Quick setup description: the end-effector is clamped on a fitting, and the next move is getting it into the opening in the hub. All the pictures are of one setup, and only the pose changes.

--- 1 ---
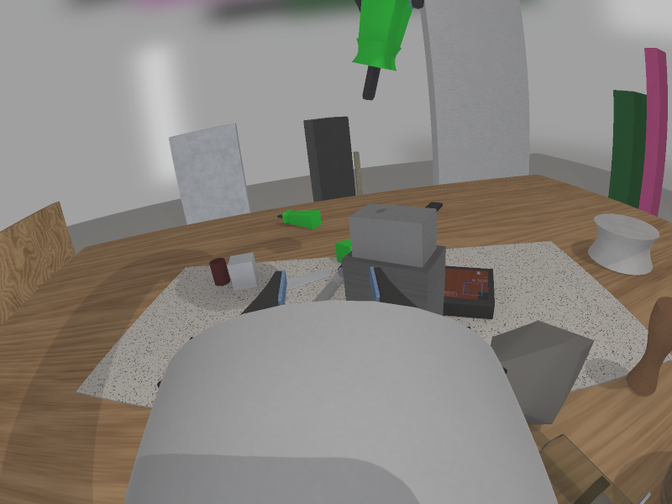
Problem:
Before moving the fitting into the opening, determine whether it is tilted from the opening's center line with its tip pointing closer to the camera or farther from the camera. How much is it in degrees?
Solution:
Farther, 8.6°
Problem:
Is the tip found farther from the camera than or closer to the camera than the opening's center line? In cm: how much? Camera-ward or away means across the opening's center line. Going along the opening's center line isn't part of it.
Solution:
Farther, 0.55 cm
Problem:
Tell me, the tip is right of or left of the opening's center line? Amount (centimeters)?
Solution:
Left, 0.21 cm
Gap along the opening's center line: 6.11 cm

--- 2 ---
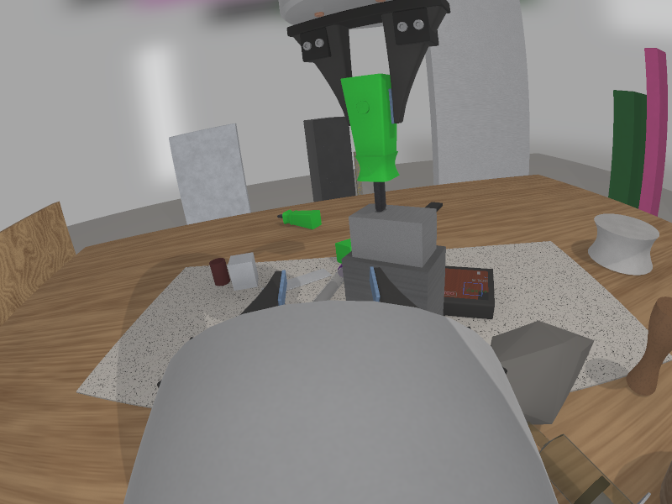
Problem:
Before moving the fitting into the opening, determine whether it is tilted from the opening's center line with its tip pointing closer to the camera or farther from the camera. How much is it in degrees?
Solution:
0.0°
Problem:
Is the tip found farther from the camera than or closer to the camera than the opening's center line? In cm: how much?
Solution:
0.00 cm
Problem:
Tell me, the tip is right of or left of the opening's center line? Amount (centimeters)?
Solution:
0.00 cm
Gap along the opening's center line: 0.01 cm

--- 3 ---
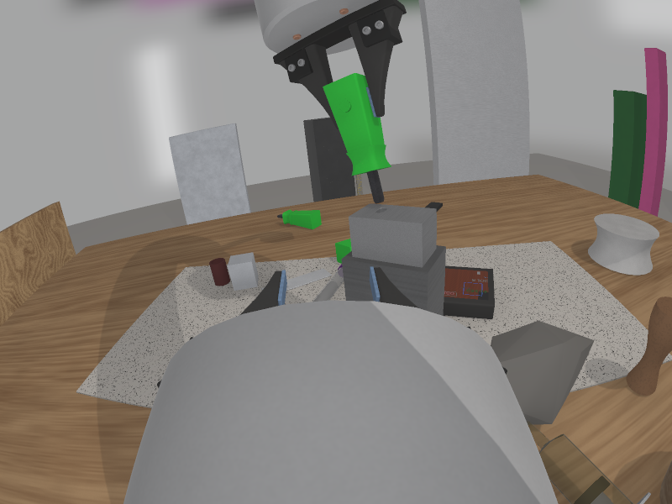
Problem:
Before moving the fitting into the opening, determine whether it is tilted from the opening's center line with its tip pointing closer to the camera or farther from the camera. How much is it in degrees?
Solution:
Closer, 11.6°
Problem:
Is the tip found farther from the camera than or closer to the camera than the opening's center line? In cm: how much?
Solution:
Farther, 0.69 cm
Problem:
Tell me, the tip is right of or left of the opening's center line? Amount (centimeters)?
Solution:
Left, 0.05 cm
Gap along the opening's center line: 0.25 cm

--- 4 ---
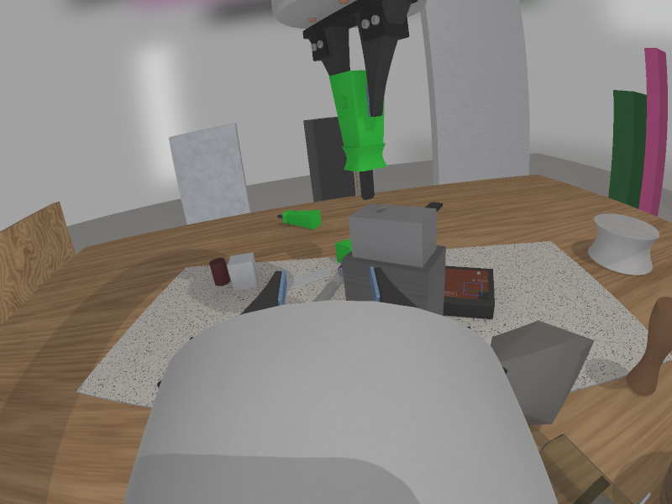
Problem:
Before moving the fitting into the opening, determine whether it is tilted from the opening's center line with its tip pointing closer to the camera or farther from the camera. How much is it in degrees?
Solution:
0.0°
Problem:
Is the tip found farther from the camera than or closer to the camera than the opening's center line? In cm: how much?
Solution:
Farther, 1.19 cm
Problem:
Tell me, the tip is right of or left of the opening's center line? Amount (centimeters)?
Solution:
Left, 0.68 cm
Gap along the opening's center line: 0.41 cm

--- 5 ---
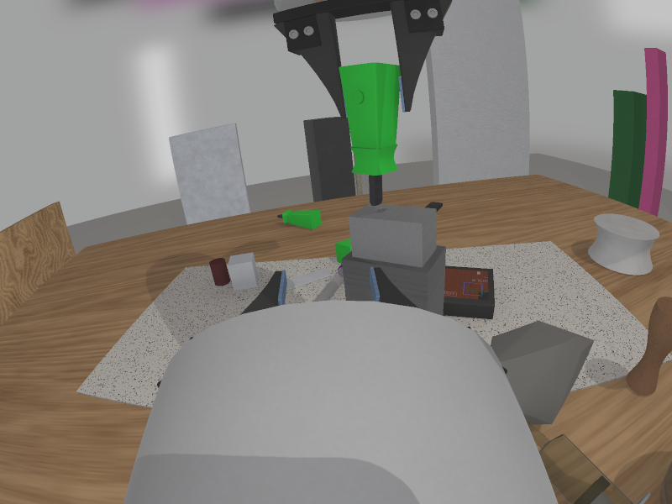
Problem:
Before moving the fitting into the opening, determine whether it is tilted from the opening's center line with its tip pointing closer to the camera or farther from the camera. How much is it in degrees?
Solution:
Farther, 1.5°
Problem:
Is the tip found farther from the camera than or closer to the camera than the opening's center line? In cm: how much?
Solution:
Closer, 0.56 cm
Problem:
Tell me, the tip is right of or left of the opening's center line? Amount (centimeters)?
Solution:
Left, 0.23 cm
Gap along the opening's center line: 0.53 cm

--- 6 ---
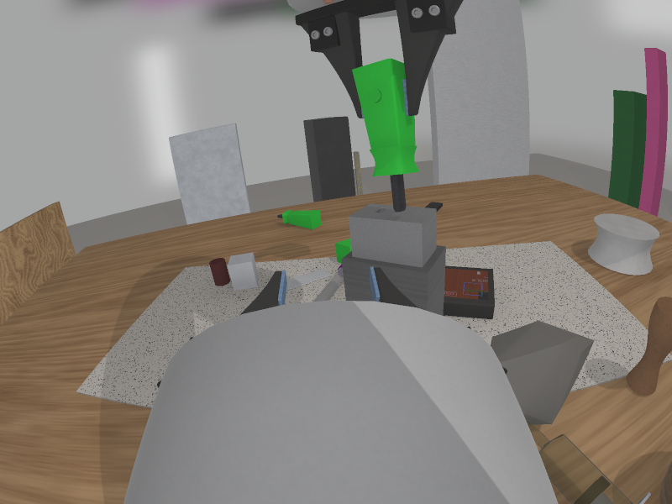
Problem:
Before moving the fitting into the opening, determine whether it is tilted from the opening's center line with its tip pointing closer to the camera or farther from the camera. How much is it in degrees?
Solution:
Closer, 9.6°
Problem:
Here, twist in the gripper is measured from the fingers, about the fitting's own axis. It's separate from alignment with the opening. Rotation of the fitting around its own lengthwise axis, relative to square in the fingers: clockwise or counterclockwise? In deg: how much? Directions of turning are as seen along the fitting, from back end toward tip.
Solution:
Clockwise, 4.9°
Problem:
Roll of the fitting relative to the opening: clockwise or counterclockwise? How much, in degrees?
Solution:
Clockwise, 7.2°
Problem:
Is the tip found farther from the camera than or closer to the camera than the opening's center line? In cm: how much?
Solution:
Closer, 1.84 cm
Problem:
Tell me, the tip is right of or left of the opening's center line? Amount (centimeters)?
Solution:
Right, 1.01 cm
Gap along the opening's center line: 0.47 cm

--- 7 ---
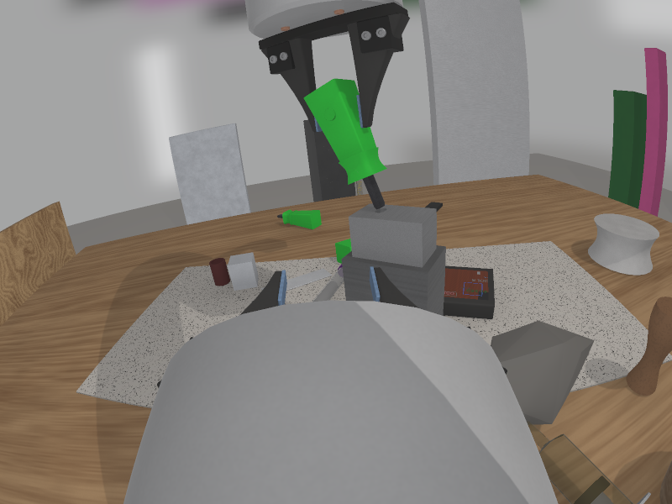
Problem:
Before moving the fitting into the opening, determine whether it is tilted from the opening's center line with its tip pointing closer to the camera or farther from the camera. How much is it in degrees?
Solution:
Closer, 10.5°
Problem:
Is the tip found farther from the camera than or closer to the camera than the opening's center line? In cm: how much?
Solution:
0.00 cm
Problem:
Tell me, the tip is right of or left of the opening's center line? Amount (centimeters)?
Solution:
Left, 0.01 cm
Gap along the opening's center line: 0.16 cm

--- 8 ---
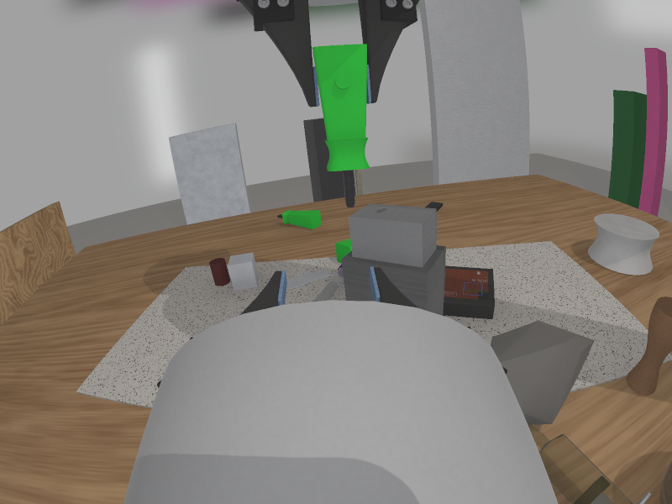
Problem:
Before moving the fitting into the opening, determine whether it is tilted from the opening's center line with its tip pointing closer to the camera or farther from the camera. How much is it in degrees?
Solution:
Closer, 1.5°
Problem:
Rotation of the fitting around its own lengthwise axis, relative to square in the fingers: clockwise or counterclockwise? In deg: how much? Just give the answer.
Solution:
Clockwise, 10.2°
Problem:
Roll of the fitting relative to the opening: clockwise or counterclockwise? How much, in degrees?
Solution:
Counterclockwise, 34.5°
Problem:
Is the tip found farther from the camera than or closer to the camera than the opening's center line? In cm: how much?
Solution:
Closer, 2.68 cm
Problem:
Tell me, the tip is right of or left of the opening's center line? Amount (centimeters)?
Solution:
Left, 1.55 cm
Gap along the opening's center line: 1.16 cm
